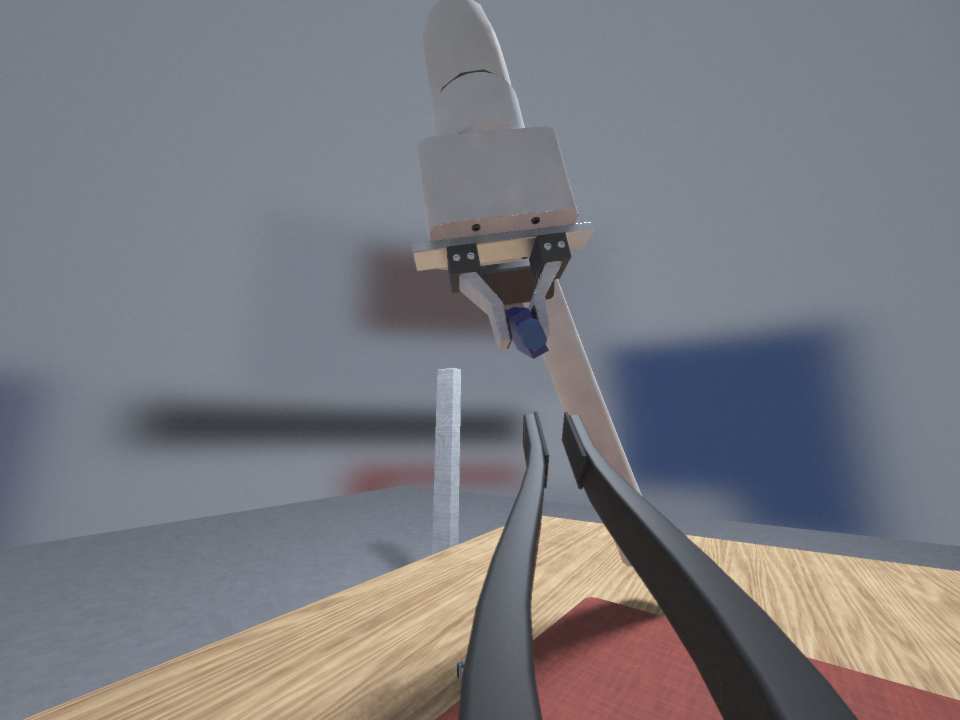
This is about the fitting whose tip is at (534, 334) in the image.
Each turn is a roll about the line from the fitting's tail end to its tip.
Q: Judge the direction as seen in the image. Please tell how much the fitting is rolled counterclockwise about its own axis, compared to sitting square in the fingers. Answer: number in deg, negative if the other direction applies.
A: +20

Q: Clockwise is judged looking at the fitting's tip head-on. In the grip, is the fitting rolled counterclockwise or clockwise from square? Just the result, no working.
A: counterclockwise

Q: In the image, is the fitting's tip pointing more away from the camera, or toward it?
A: toward
